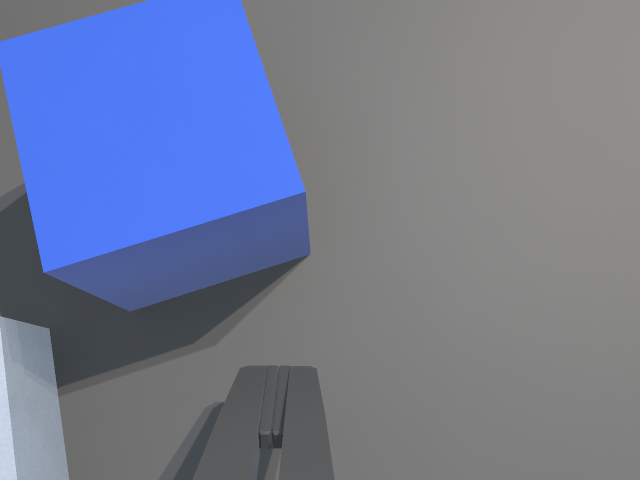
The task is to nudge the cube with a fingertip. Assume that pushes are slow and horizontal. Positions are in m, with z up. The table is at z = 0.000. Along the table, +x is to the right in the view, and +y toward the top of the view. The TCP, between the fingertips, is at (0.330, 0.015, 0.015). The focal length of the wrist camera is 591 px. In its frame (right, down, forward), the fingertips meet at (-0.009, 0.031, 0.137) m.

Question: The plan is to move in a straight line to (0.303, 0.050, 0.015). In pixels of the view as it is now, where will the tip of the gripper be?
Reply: (173, 229)

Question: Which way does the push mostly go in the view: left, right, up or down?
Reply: up

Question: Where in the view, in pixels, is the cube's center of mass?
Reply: (175, 163)

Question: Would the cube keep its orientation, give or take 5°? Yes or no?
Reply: No
